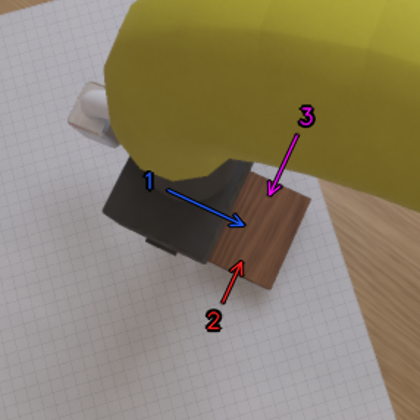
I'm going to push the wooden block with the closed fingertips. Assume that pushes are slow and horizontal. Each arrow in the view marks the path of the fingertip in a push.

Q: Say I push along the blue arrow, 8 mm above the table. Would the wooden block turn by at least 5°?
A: No
